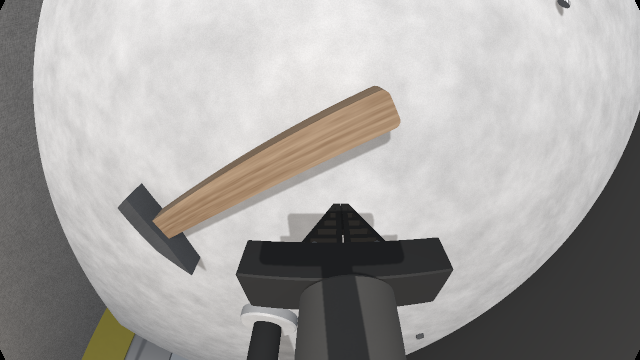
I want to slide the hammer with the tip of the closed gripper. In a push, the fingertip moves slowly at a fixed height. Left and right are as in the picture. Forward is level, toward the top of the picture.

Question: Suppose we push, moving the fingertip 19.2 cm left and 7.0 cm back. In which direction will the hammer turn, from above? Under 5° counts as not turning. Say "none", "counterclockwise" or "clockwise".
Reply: clockwise

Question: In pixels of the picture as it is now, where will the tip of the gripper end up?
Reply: [167, 247]

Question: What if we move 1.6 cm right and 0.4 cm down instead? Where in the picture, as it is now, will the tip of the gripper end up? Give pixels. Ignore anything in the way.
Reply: [361, 203]

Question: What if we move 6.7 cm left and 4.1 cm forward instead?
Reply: [245, 156]

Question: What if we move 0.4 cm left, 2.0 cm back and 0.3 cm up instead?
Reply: [333, 227]

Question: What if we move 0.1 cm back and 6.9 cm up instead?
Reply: [345, 284]

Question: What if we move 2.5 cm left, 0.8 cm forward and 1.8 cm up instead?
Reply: [306, 212]
